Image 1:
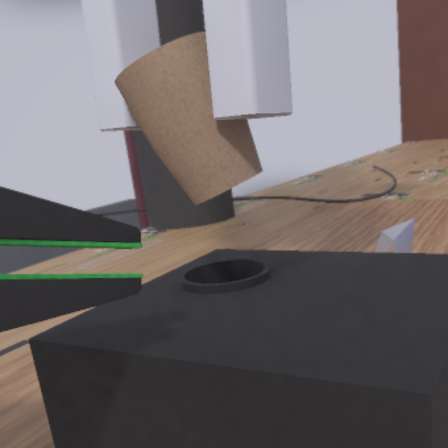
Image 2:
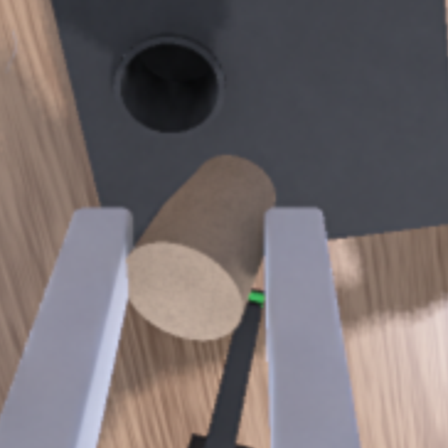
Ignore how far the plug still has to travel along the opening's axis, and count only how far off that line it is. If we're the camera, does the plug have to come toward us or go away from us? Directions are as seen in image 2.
toward us
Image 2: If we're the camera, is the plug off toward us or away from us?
away from us
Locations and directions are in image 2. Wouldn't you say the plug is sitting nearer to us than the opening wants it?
No
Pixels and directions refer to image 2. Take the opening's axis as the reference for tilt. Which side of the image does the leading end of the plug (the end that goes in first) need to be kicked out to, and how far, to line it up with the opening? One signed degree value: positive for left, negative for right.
17°
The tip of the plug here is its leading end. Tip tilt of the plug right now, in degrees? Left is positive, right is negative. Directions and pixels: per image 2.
-17°
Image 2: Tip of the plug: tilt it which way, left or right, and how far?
17° to the left
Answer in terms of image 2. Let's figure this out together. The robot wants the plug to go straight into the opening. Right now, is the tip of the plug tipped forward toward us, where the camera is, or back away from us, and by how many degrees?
Forward toward us, 12 degrees.
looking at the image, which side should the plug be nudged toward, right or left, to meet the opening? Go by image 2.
left
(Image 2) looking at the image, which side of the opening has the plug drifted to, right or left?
right
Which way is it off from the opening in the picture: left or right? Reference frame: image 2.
Right
